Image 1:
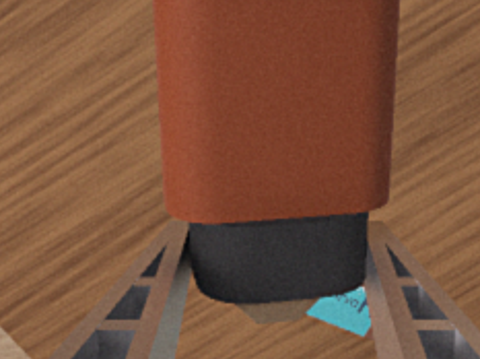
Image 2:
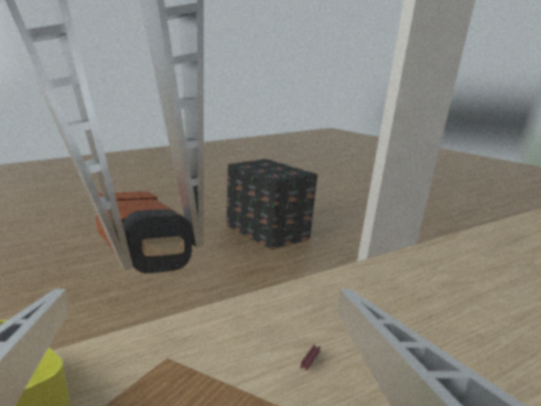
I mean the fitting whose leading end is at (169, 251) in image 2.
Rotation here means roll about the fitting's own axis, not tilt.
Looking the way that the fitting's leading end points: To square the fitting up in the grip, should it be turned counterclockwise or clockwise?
Clockwise
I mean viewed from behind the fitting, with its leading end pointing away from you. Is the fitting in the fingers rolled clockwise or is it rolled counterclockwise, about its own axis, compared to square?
Counterclockwise
